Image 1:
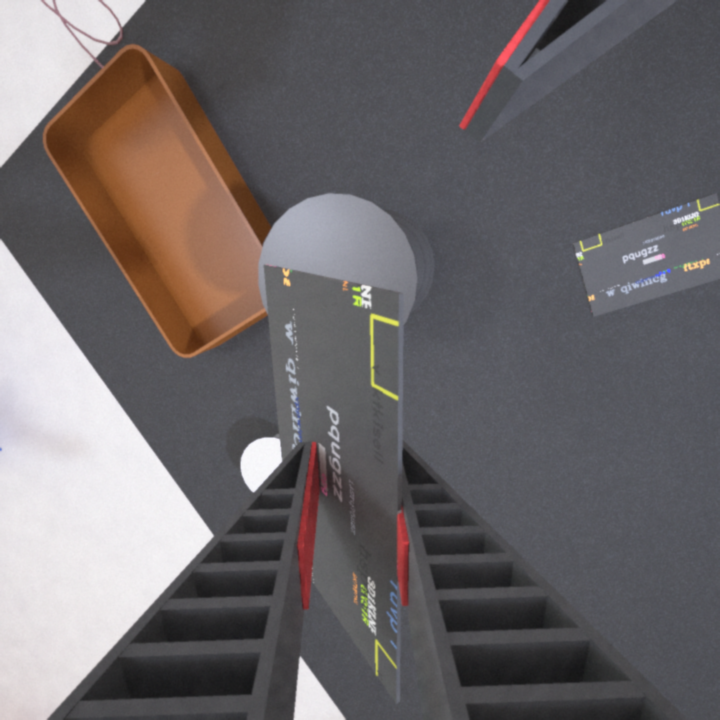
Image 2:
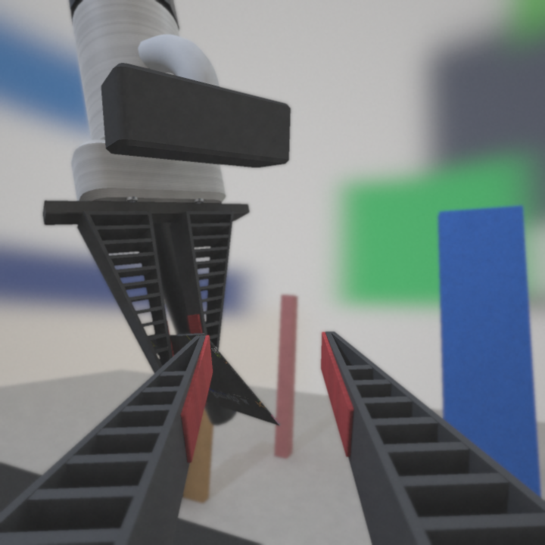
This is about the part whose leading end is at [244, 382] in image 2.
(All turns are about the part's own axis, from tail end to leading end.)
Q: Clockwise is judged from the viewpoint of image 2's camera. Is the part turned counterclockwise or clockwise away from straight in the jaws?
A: Counterclockwise
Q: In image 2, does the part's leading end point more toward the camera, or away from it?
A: Toward
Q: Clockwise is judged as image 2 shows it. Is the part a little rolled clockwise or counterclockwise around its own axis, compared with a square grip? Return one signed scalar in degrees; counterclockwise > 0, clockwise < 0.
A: 30.9
